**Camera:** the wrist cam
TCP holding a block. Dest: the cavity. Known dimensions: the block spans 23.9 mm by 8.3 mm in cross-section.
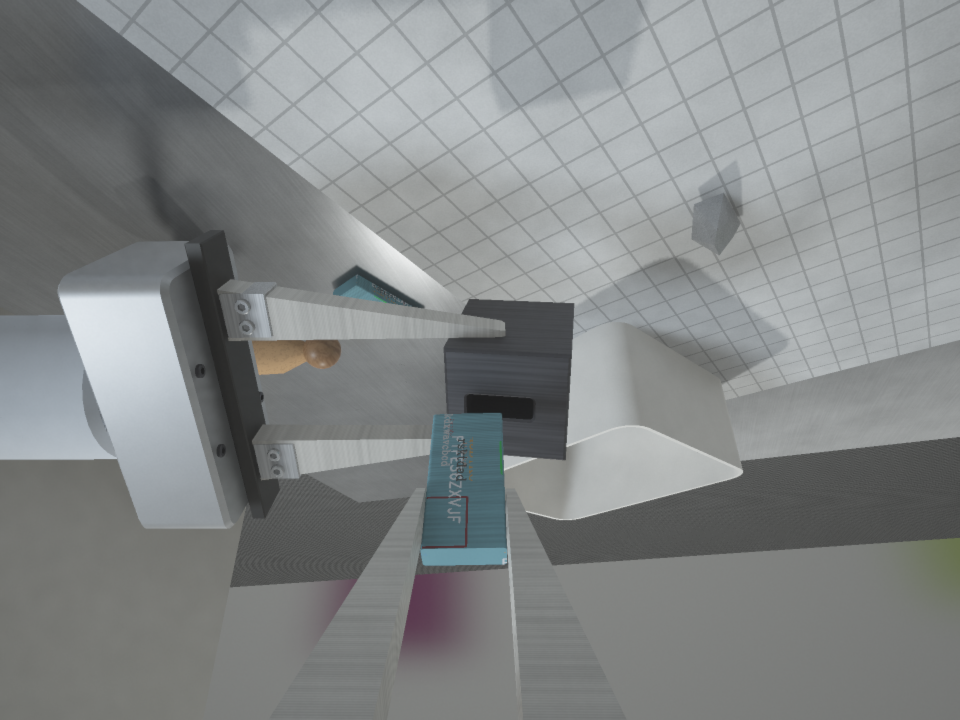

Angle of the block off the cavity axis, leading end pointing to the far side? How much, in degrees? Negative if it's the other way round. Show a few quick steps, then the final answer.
If it were straight, the block would be seen about 34° from end-on
It's seen about 45° from end-on
Its tail end leans 45 - 34 = 11° to the far side, so its leading end points to the near side
Answer: -11

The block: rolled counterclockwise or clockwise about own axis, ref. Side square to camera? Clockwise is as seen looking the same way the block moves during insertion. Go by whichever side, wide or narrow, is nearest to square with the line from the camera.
counterclockwise

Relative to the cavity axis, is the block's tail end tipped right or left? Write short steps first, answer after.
Leading end at (468, 422)
50 mm back along its center line: (464, 548)
If it were straight, that would be at (434, 519)
The difference has a component of 36.7 px right
At about 3.6 px/mm, that's 36.7 / 3.6 = 10.2 mm
Its tail end leans asin(10.2 / 50) = 12° that way, so its leading end points left
Answer: right

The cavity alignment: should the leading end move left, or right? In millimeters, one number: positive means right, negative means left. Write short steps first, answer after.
Leading end at (468, 422), cavity at (499, 408)
Gap along the axis ≈ 11.9 mm
Pushed straight in, it lands at (473, 404)
Its miss has a component of 25.3 px left
Scale that way ≈ 2.72 px/mm
Offset = 25.3 / 2.72 = 9.3 mm
Answer: 9.3

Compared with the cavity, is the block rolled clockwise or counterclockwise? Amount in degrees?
0°

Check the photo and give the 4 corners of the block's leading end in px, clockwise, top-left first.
(433, 414), (502, 412), (502, 429), (435, 431)

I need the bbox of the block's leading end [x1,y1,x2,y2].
[433, 412, 502, 431]

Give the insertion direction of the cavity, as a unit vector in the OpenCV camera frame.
[0.16, -0.44, 0.88]
